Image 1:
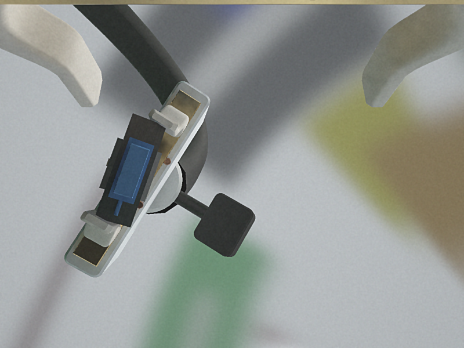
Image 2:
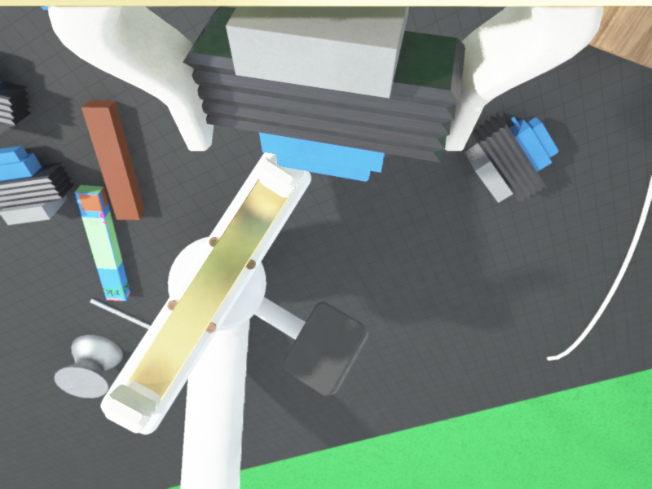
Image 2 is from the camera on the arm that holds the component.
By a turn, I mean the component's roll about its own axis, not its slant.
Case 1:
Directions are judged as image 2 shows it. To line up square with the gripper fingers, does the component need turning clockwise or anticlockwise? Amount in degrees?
anticlockwise, 13°
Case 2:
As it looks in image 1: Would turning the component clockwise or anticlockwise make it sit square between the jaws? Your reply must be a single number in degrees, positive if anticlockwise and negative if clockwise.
-13
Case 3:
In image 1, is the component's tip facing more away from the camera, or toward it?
toward
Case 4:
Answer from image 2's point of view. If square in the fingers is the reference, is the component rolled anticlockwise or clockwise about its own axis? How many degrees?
clockwise, 13°
